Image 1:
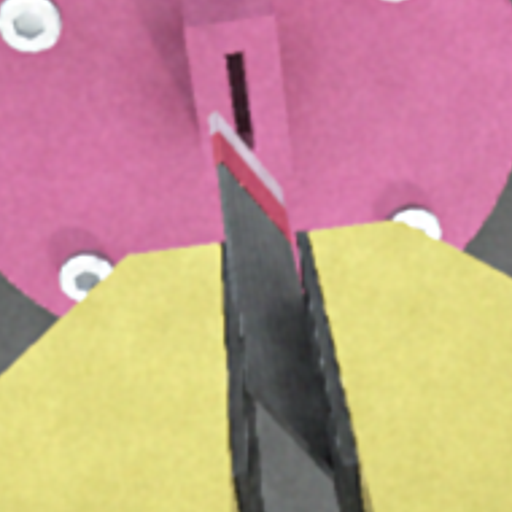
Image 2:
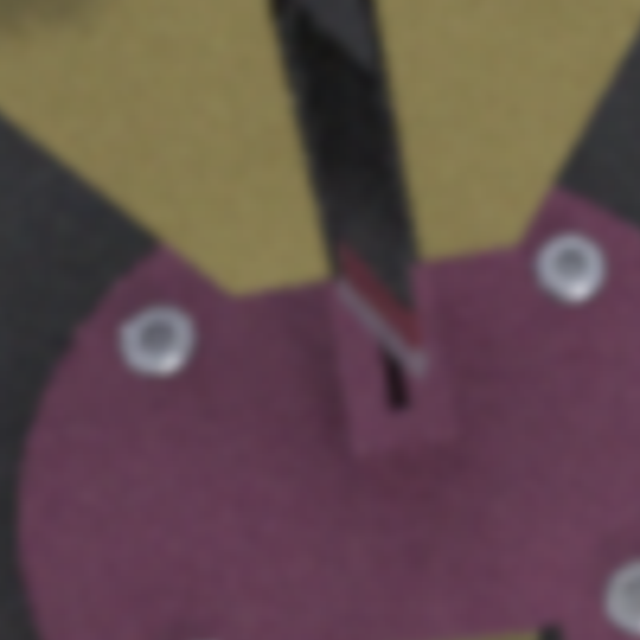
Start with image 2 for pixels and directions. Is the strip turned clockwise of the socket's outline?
No.
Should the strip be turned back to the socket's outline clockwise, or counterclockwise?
clockwise
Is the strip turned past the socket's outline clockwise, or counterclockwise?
counterclockwise
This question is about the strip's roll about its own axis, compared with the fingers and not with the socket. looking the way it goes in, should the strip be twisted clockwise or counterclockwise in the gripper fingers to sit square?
clockwise
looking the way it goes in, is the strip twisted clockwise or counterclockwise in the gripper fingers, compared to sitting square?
counterclockwise
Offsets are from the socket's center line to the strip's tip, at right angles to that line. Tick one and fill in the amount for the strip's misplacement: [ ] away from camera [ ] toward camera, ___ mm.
Toward camera, 1.8 mm
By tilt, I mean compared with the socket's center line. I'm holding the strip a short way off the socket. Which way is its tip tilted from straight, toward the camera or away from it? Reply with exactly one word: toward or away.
toward
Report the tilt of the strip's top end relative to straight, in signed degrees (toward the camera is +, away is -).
-4°
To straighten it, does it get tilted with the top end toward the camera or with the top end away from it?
Top toward
